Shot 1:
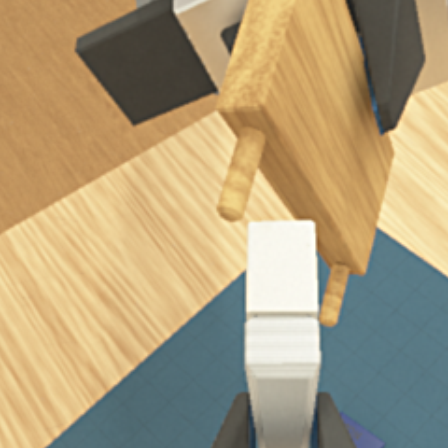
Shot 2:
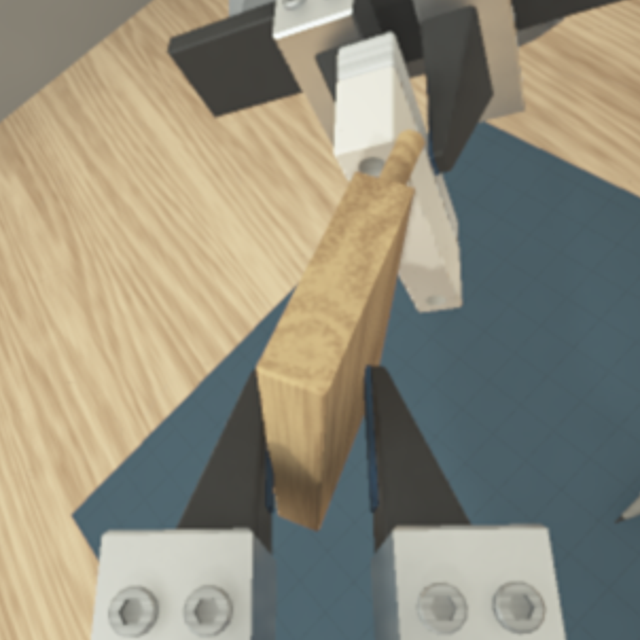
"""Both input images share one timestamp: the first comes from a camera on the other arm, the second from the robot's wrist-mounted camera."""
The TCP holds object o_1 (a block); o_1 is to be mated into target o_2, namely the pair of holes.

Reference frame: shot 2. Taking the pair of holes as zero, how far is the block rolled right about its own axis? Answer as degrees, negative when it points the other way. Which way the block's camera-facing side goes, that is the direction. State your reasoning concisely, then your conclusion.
Across its leading end, its midline runs from (383, 237) to (404, 243)
Matched to the pair of holes, that would run from (384, 239) to (404, 240)
So it's rolled about 21° right
Answer: 21

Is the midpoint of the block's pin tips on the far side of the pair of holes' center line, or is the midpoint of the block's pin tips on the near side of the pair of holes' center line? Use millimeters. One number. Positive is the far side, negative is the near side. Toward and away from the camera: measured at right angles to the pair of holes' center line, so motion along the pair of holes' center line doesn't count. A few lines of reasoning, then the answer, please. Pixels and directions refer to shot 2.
Shot 2: leading end at (394, 240), pair of holes at (408, 244)
Shot 1: leading end at (287, 281), pair of holes at (282, 314)
Let g be the gap along the axis, d the offset away from shot 2's camera, and s the offset to the right in shot 2
s ≈ -2.6 mm
In shot 2 it looks -0.8 mm out along the axis: 0.83 g + 0.55 d + 0.01 s = -0.8
In shot 1 it looks 5.9 mm out along the axis: 0.87 g - 0.47 d - 0.12 s = 5.9
Solving: g = 3.1 mm, d = -6.1 mm
Answer: -6.1

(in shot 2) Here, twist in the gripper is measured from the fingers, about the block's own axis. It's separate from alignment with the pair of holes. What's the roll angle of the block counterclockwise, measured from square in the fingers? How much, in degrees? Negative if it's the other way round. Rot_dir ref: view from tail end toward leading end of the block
-2

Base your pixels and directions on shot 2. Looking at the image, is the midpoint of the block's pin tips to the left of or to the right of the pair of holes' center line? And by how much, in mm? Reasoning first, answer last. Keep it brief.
Leading end at (394, 240), pair of holes at (408, 244)
Gap along the axis ≈ 3.1 mm
Pushed straight in, it lands at (394, 225)
Its miss has a component of 14.7 px left
Scale that way ≈ 5.54 px/mm
Offset = 14.7 / 5.54 = 2.7 mm
Answer: 2.7 mm left

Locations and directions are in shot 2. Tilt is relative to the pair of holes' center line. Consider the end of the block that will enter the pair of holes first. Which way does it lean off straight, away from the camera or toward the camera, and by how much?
Away from the camera, 9°

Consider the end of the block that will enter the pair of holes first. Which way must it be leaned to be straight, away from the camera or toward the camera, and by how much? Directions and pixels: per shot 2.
Toward the camera, 9°
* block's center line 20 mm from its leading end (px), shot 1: (314, 182)
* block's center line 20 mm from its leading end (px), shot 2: (355, 329)
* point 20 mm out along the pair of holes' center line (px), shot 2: (410, 341)
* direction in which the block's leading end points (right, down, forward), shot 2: [0.38, -0.79, 0.47]
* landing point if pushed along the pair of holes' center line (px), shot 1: (287, 296)
